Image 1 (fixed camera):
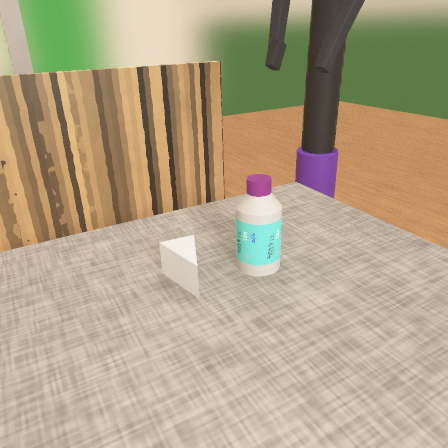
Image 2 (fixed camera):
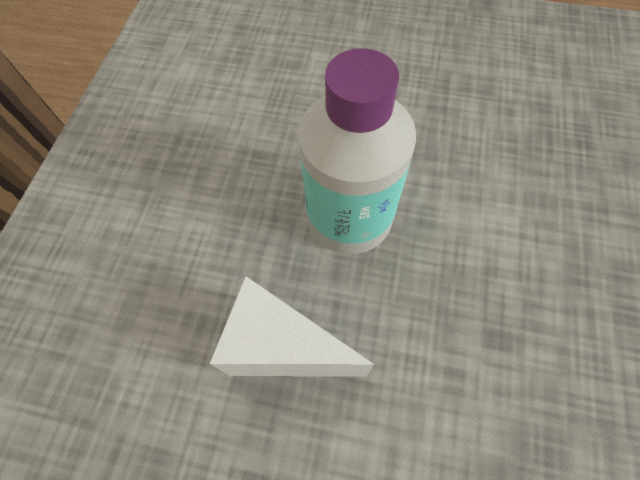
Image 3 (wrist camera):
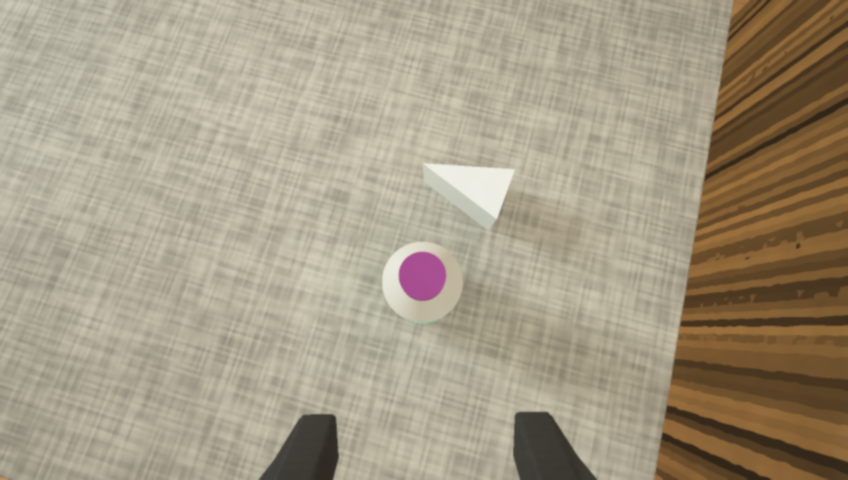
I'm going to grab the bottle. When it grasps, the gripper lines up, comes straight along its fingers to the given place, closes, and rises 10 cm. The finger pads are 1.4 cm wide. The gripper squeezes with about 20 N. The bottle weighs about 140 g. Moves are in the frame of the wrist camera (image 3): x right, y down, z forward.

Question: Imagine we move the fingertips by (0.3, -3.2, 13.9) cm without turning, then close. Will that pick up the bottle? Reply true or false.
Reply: true

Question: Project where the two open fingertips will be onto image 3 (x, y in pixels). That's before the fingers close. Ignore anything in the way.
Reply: (386, 285) and (472, 284)

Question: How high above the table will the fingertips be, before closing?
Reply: 9.0 cm

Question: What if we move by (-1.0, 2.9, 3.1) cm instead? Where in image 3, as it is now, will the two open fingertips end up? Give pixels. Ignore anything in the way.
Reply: (328, 477) and (471, 475)

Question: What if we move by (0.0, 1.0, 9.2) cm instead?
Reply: (373, 375) and (477, 374)
